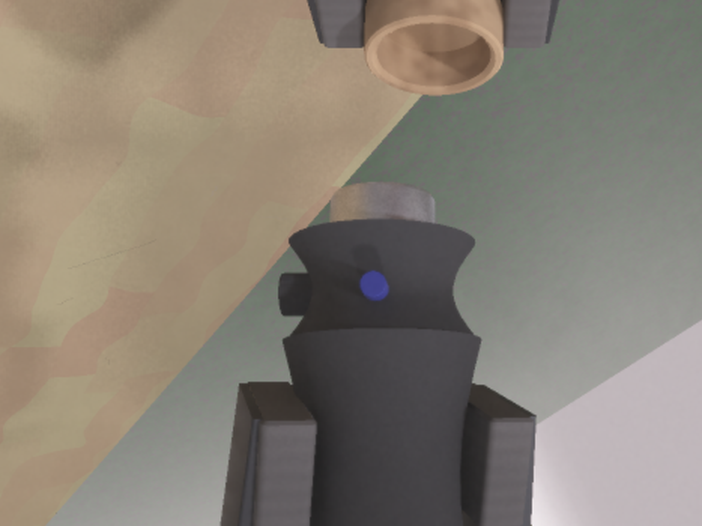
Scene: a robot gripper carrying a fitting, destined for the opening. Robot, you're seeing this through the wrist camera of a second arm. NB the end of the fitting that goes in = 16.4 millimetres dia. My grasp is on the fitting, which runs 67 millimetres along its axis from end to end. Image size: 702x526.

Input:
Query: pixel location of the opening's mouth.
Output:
(433, 60)
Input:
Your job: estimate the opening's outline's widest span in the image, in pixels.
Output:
114
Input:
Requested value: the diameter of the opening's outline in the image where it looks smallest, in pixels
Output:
64
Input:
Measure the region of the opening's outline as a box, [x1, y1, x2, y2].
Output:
[376, 26, 490, 90]
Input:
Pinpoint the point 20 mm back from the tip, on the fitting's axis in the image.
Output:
(383, 323)
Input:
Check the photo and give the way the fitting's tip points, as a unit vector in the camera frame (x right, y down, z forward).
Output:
[-0.02, -0.99, 0.16]
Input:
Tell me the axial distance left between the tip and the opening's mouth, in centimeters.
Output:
2.36
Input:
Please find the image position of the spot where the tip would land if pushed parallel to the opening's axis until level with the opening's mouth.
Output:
(386, 63)
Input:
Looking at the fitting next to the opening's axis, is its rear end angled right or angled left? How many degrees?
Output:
1.2 degrees right
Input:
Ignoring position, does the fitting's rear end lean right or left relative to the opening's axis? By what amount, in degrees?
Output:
1.2 degrees right
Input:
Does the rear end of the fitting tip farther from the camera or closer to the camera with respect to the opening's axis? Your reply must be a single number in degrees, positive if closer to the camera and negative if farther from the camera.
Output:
-4.2
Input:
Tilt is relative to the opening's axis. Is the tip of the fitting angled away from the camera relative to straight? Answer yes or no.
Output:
no
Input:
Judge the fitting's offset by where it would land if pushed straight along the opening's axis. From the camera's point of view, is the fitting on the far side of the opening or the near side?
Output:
The far side
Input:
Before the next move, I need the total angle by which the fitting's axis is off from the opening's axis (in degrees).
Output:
4.4
